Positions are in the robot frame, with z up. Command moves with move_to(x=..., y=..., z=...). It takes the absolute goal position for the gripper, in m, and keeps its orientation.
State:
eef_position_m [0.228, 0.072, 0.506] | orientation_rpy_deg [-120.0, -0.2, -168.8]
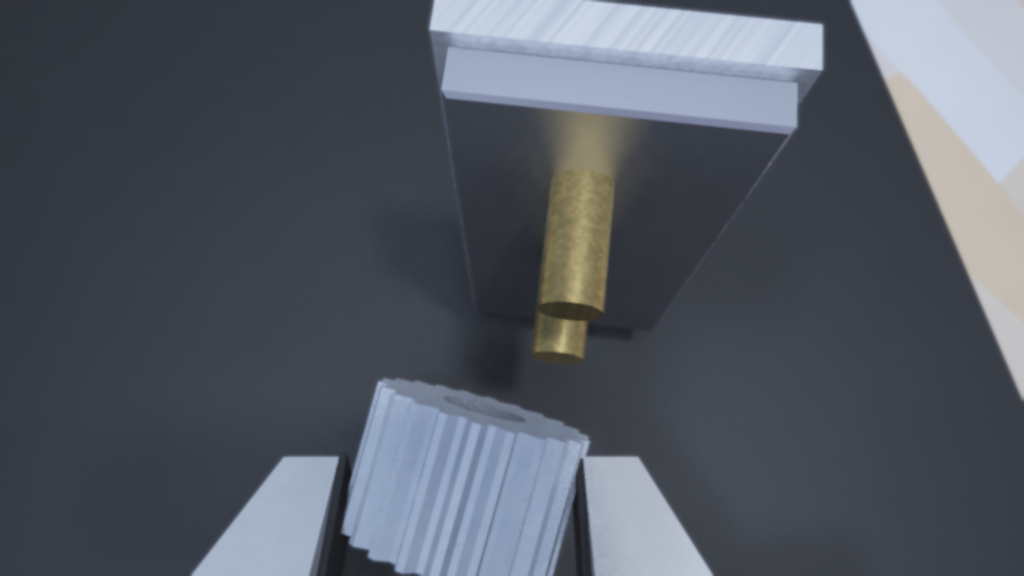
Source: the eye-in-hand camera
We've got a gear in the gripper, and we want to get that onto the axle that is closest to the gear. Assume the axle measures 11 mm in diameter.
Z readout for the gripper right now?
0.506
